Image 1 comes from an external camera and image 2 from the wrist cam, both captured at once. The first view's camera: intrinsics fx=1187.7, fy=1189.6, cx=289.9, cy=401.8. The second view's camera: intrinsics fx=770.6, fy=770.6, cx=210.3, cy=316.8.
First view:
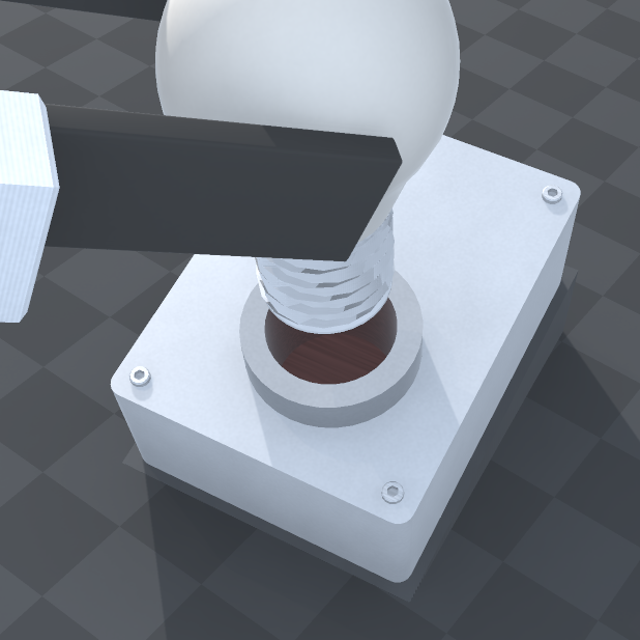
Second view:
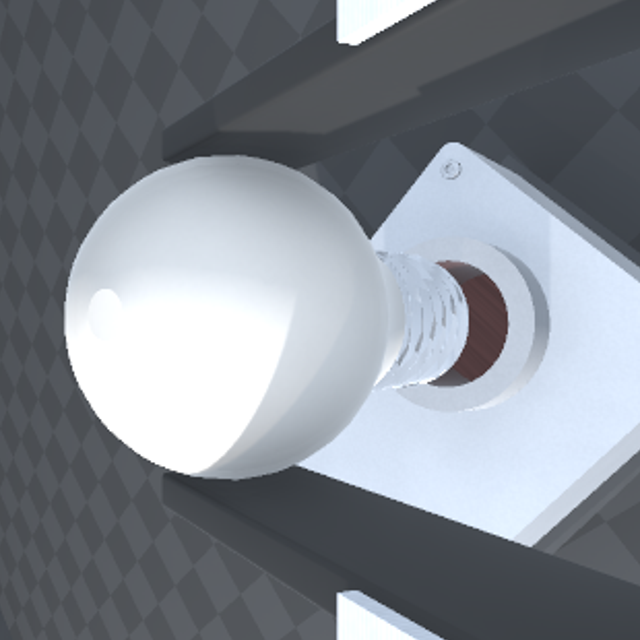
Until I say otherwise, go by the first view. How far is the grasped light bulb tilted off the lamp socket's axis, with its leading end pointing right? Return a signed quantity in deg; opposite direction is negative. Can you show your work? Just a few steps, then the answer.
Leading end at (326, 280)
50 mm back along its center line: (309, 89)
If it were straight, that would be at (310, 100)
The difference has a component of 0.1 px right
At about 6.56 px/mm, that's 0.1 / 6.56 = 0.0 mm
Its rear end leans asin(0.0 / 50) = 0° that way
Answer: 0
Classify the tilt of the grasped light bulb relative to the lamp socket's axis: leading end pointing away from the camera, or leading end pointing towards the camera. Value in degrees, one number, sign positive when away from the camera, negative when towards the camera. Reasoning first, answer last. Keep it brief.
If it were straight, the grasped light bulb would be seen about 33° from end-on
It's seen about 36° from end-on
Its rear end leans 36 - 33 = 3° away from the camera, so its leading end points towards the camera
Answer: -3
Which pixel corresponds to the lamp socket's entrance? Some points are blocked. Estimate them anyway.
(330, 325)
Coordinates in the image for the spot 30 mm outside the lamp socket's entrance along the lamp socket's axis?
(322, 239)
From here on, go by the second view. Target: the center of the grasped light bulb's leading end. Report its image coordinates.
(408, 321)
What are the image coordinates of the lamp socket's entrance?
(444, 323)
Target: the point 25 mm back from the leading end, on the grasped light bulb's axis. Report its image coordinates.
(339, 319)
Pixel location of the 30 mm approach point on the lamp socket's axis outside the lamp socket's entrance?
(373, 315)
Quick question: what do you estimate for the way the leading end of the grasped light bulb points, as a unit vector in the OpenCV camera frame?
[0.67, 0.01, 0.74]
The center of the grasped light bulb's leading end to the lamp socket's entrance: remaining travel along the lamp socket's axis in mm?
16.1 mm
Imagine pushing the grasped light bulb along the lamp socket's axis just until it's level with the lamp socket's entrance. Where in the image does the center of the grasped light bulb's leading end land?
(444, 325)
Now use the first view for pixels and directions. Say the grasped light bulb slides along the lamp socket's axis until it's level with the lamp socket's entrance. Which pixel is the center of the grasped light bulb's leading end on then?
(330, 324)
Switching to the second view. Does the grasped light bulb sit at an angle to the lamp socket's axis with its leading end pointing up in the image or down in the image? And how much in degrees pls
Up, 3 degrees
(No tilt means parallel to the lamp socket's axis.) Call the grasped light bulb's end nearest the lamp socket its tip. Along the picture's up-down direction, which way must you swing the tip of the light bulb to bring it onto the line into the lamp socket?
Downward
